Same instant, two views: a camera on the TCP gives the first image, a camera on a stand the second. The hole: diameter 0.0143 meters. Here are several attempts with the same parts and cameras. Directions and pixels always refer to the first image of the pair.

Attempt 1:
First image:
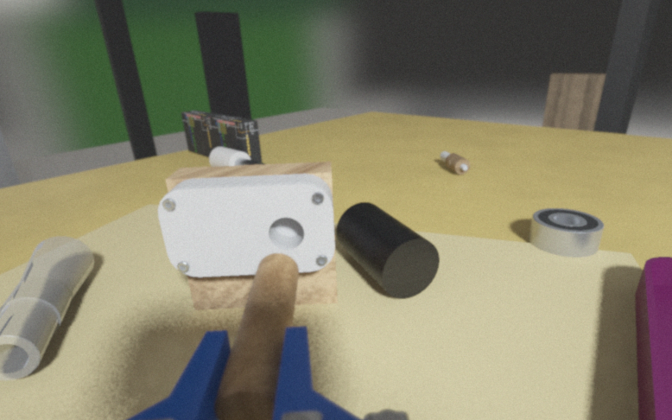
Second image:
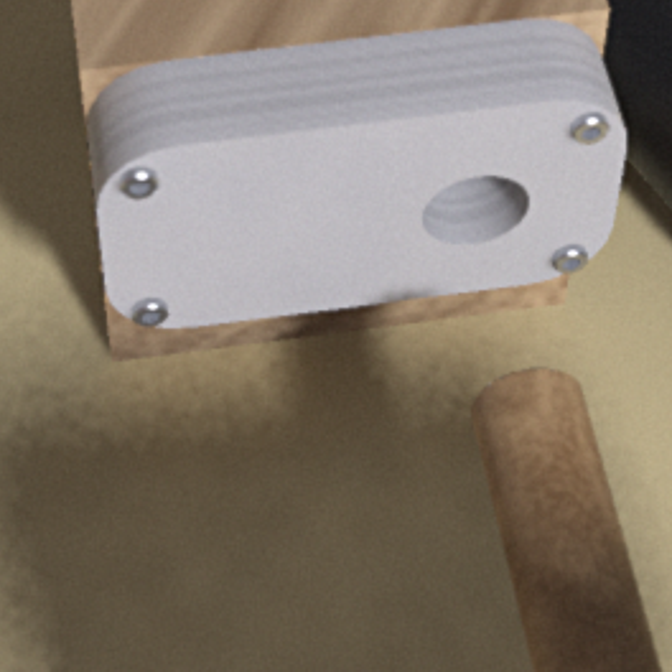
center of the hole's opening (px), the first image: [286, 233]

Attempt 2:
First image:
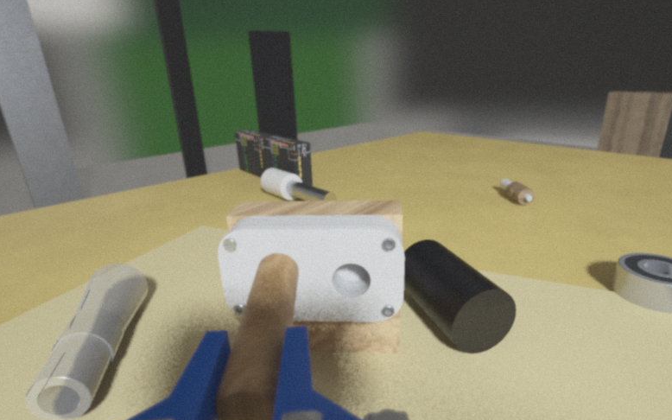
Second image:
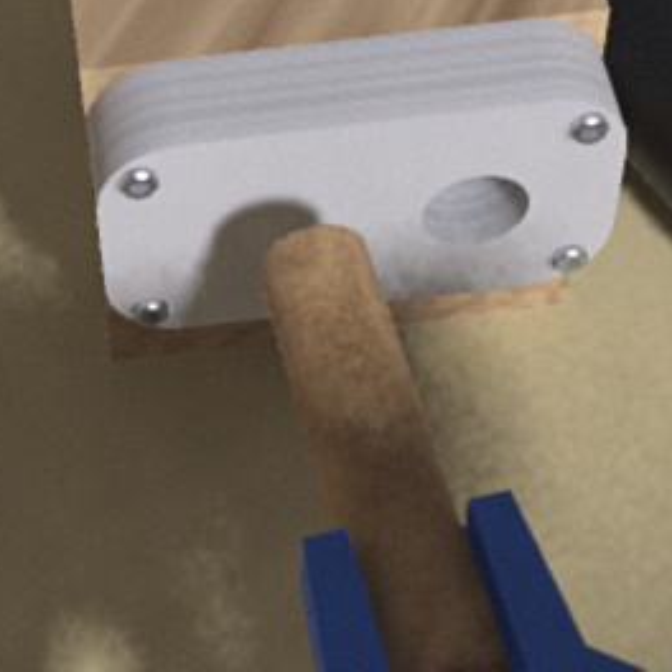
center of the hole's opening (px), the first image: [351, 280]

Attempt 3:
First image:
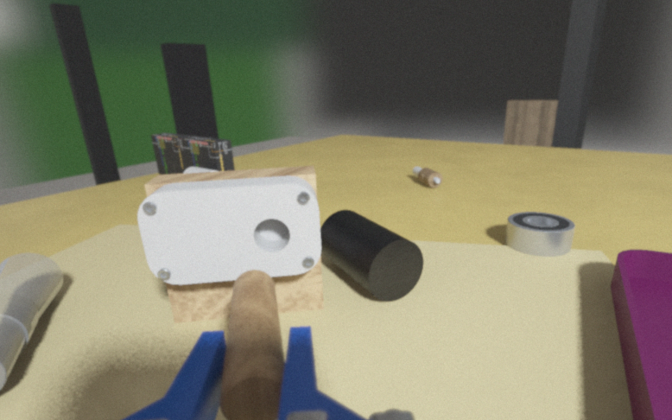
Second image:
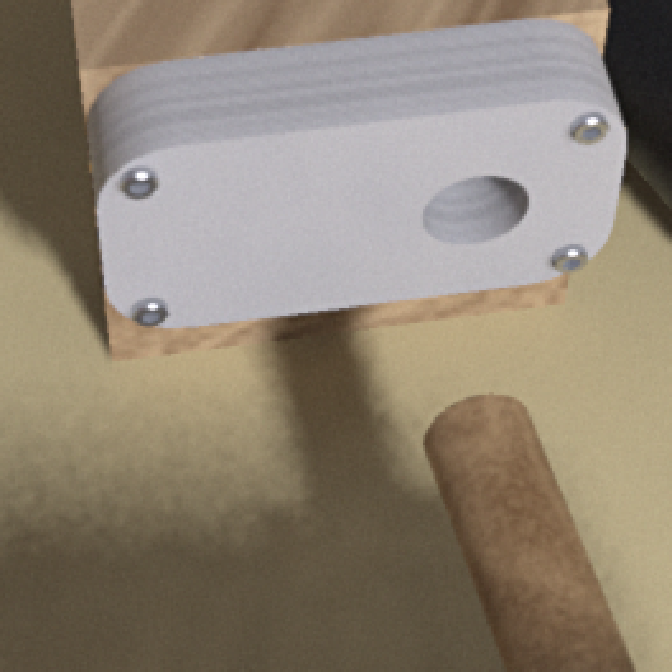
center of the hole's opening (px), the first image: [272, 235]

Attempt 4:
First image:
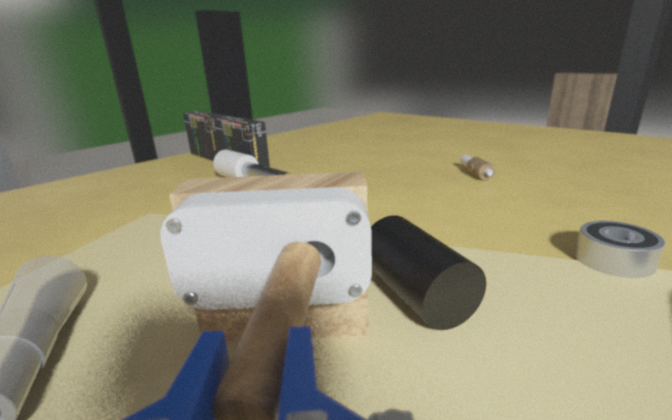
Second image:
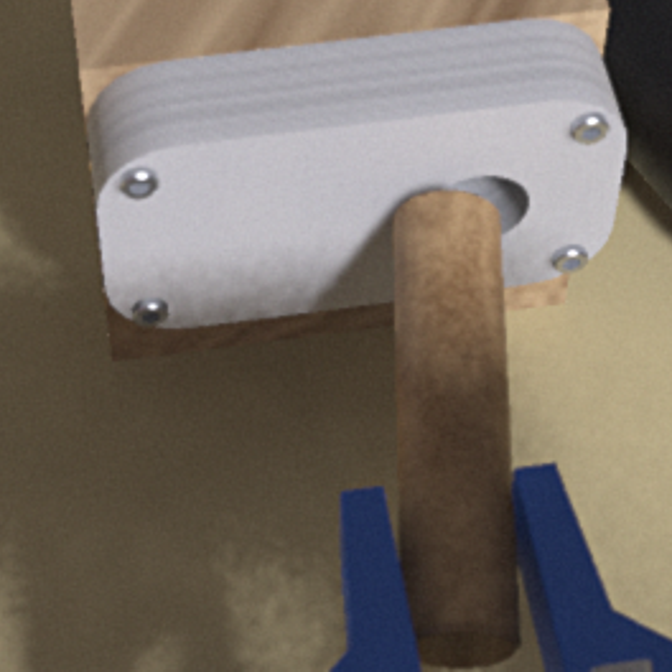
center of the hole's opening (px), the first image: [314, 259]

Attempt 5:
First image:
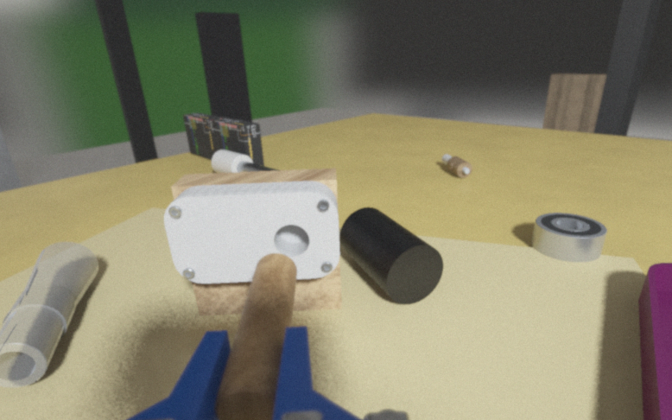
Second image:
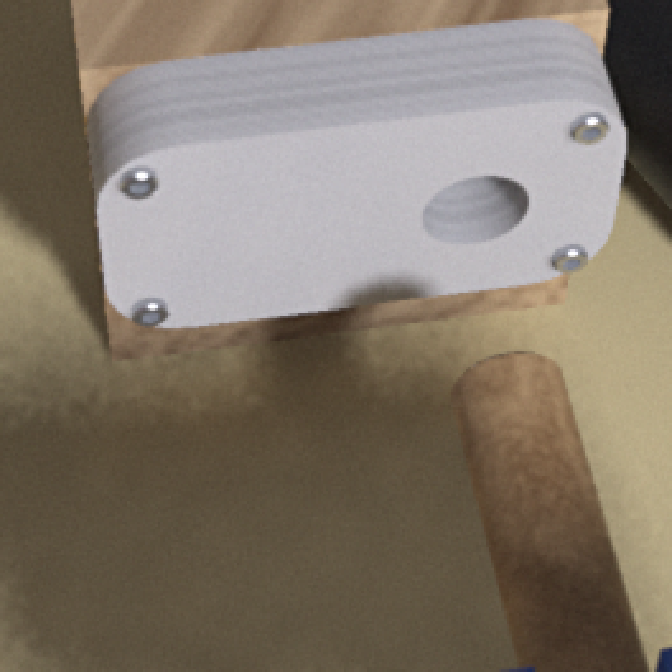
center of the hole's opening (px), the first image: [291, 240]

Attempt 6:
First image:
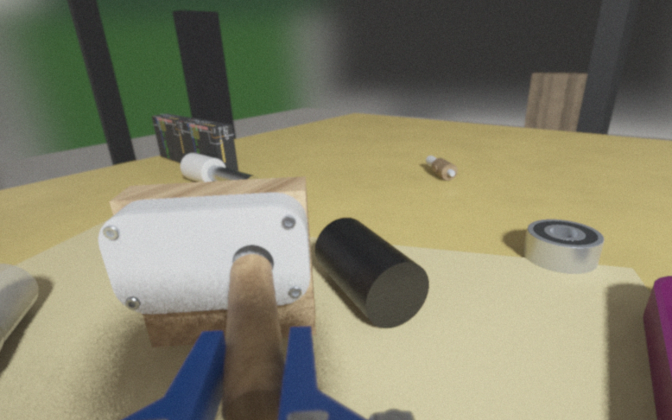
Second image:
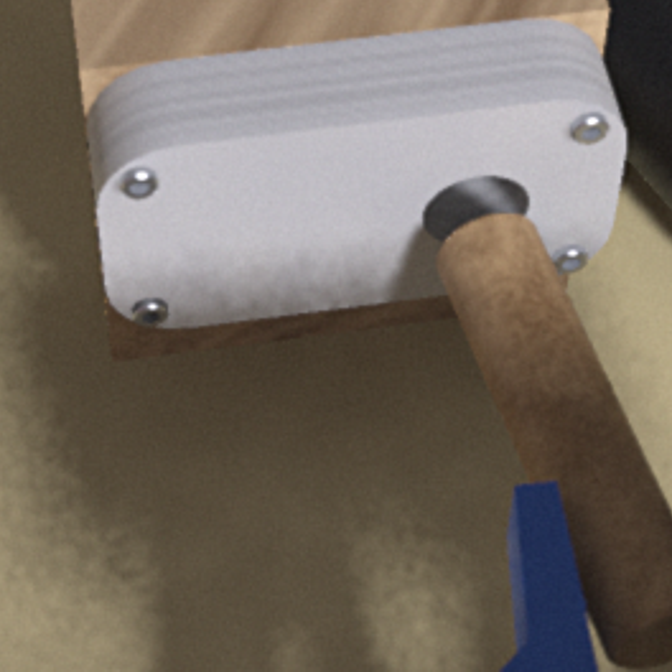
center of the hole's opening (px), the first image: [253, 263]
